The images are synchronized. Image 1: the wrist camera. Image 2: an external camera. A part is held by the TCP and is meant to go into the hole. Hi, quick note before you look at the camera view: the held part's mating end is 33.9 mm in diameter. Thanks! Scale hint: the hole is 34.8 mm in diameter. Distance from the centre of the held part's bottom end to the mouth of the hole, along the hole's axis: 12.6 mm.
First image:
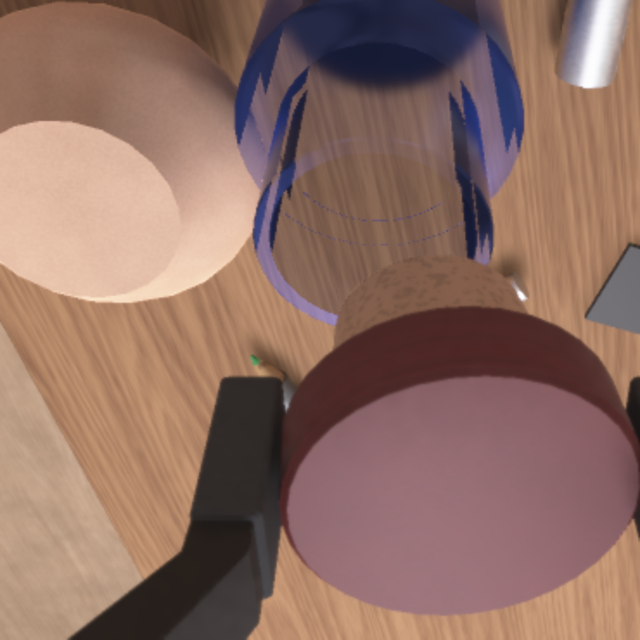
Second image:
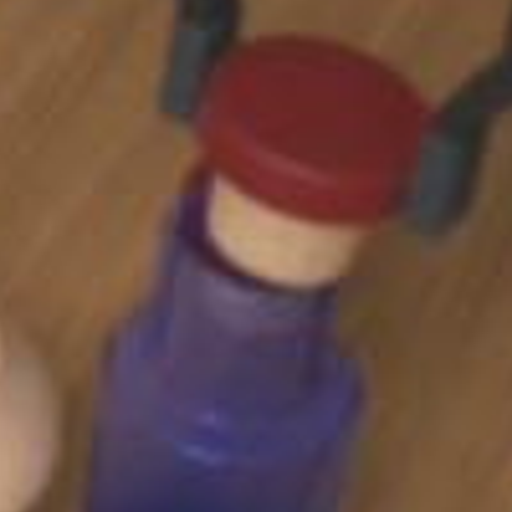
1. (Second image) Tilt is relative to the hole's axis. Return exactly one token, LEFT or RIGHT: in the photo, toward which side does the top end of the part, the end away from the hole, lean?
RIGHT
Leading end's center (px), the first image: x=430, y=333
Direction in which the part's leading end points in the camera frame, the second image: [-0.14, 0.81, 0.57]
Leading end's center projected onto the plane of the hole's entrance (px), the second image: x=273, y=278
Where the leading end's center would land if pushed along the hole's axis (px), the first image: x=428, y=284
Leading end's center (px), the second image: x=281, y=232
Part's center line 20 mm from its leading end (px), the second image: x=305, y=160
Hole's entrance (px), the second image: x=255, y=239
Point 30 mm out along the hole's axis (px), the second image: x=274, y=129
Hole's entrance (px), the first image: x=372, y=242
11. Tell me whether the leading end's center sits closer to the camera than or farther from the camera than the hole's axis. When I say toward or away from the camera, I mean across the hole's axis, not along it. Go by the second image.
Closer
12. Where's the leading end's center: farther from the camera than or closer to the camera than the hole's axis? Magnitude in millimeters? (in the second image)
11.9 mm closer
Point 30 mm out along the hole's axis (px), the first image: x=366, y=369
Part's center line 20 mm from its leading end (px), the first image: x=447, y=423
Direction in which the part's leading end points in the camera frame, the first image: [-0.05, -0.54, 0.84]
